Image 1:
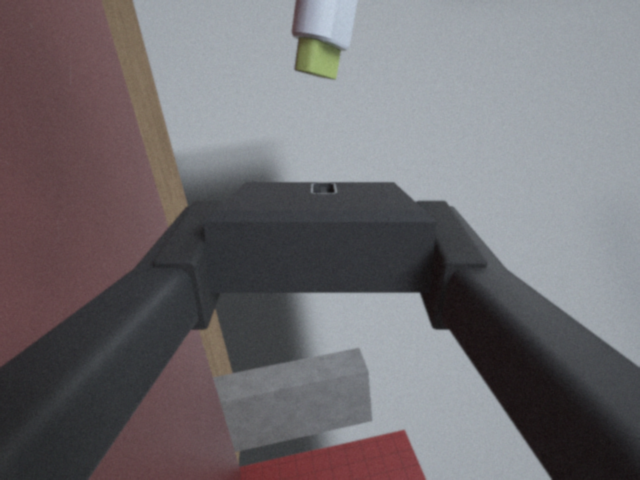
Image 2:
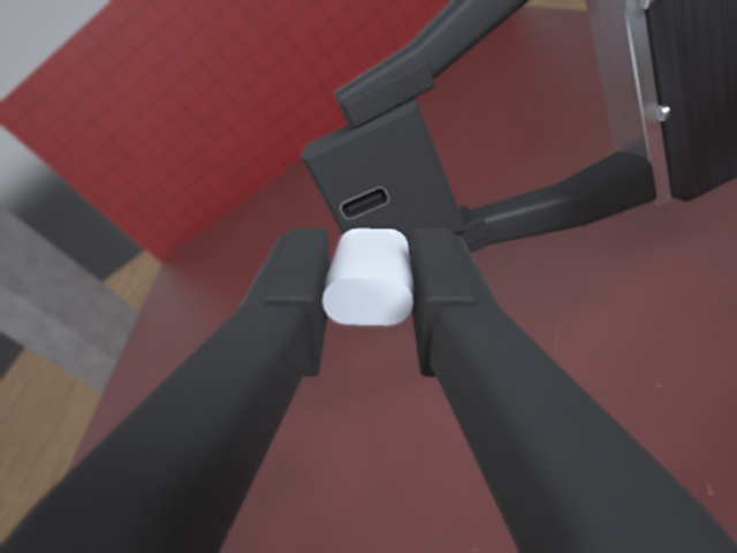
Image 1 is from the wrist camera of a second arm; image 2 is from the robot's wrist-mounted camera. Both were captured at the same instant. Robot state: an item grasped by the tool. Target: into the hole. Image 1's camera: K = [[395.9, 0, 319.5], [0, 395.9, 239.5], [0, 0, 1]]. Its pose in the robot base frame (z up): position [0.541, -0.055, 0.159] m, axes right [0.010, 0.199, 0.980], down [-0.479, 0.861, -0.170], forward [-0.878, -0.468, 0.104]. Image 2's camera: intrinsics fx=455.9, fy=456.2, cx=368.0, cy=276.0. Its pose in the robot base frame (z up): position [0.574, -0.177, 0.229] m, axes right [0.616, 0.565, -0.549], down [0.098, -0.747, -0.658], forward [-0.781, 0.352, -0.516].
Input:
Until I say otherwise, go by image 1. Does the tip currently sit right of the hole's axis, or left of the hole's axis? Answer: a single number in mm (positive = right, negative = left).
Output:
-1.8
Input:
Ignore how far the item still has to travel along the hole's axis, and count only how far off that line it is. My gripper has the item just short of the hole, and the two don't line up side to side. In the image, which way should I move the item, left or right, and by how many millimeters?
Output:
Right, 1.8 mm
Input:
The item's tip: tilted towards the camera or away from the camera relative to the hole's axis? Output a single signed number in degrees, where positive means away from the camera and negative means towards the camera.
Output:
3
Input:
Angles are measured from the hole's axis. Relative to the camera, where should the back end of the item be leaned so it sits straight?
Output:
Away from the camera
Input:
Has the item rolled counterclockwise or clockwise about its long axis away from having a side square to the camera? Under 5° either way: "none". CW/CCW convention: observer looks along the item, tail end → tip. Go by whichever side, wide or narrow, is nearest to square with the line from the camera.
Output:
Clockwise
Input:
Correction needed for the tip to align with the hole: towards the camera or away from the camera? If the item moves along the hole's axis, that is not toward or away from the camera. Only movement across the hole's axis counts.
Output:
Away
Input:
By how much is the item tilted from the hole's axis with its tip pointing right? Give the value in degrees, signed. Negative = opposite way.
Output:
-10
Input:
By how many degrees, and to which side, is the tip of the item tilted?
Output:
10° to the left
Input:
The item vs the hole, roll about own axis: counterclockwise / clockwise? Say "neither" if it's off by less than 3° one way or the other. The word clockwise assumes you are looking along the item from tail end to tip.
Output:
Clockwise
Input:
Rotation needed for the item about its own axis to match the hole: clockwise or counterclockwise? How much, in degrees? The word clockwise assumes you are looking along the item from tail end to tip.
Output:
25° counterclockwise
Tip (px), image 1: (316, 75)
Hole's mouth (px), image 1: (323, 188)
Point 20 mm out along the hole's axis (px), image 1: (324, 102)
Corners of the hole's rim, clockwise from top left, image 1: (313, 183), (333, 183), (335, 193), (312, 193)
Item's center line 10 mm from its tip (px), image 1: (323, 25)
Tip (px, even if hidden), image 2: (374, 240)
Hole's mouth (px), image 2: (364, 203)
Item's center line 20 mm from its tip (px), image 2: (371, 264)
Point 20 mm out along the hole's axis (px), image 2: (363, 229)
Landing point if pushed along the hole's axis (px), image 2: (374, 205)
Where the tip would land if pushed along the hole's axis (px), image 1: (316, 189)
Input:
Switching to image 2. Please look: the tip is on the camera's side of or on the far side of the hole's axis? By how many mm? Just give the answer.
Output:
0.5 mm to the far side
